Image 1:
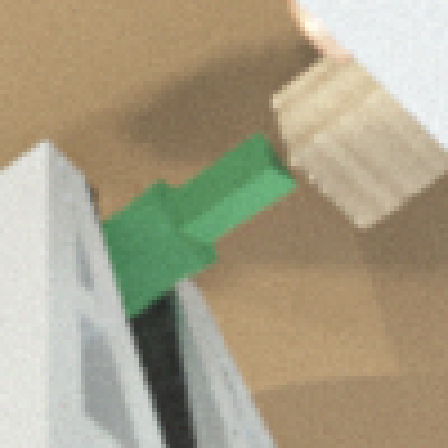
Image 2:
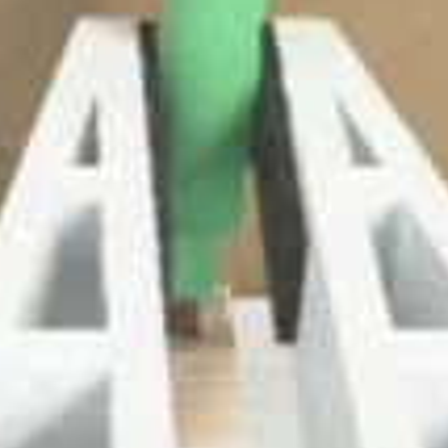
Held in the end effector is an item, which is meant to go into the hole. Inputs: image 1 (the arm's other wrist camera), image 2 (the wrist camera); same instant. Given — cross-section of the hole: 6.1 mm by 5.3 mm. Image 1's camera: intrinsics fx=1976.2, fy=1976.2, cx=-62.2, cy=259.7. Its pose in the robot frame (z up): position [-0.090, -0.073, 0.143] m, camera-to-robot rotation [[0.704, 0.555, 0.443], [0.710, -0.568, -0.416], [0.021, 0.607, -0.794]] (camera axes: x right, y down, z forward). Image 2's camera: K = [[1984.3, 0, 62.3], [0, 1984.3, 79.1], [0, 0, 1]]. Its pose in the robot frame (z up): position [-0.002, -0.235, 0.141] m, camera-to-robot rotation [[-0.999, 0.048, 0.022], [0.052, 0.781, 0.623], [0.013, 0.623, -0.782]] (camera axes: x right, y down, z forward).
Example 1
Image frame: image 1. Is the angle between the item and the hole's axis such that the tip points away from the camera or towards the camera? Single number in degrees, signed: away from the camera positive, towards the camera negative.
1
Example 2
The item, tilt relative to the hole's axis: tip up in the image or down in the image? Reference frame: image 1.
down
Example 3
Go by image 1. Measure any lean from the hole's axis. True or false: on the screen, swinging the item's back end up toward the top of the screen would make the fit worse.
True
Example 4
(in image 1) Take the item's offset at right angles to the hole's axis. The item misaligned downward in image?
No
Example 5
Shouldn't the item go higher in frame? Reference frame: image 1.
No
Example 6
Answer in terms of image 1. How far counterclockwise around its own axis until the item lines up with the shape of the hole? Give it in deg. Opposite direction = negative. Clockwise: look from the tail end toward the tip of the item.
0
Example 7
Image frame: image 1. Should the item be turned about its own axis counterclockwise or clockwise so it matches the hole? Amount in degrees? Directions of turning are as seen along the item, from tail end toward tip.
0°
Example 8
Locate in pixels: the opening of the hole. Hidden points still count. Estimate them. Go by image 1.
(316, 164)
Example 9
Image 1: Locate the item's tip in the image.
(277, 161)
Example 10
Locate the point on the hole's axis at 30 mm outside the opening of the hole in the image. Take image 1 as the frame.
(29, 378)
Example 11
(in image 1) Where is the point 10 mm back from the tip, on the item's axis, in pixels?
(173, 230)
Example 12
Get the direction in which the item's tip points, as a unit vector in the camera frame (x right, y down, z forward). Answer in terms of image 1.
[0.75, -0.52, -0.40]
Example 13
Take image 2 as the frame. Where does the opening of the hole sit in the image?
(178, 318)
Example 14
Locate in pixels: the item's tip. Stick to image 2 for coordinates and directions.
(193, 285)
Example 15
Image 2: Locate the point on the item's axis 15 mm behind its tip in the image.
(202, 152)
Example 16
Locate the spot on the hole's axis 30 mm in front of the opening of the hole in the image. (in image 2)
(172, 44)
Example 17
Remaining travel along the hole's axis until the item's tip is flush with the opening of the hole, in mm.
2 mm
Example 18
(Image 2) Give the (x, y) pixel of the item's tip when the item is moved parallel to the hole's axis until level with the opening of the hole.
(193, 305)
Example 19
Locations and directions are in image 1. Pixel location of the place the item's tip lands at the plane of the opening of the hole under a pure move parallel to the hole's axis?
(302, 142)
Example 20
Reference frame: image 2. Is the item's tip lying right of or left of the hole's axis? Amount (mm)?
1 mm right
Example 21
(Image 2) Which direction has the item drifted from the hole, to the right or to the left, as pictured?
It has drifted to the right.
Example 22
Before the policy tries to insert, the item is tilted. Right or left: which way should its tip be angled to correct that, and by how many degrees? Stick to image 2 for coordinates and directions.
Right, 4 degrees
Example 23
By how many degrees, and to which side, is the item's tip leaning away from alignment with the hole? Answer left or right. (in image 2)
4 degrees, left
